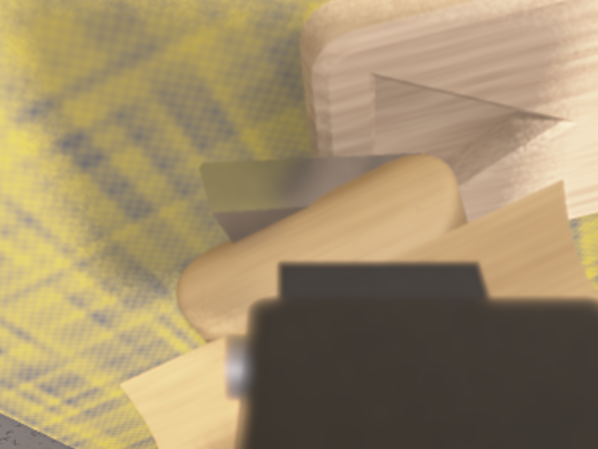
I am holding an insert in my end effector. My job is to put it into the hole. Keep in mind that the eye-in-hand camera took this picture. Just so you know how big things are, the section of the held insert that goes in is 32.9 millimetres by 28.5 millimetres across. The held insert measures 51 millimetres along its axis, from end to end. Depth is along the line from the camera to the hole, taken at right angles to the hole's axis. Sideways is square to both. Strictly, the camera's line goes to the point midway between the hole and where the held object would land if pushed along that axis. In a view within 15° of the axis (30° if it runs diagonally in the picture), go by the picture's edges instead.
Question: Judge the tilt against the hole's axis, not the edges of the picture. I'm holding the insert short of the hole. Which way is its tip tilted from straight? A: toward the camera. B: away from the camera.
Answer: B

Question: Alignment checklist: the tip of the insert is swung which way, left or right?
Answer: left

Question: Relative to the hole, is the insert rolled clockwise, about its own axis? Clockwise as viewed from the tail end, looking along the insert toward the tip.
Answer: No

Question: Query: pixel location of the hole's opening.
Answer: (440,156)

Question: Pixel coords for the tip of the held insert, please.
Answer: (304,208)

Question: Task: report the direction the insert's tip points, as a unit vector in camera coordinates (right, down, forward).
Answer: [-0.24, -0.77, 0.59]

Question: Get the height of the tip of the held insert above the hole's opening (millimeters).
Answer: 3

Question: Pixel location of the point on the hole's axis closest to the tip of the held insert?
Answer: (446,169)

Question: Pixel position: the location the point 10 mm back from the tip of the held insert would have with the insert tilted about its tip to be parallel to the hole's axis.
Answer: (321,260)

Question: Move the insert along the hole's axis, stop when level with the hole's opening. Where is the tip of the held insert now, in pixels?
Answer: (300,194)

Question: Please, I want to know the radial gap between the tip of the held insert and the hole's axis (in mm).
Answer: 21
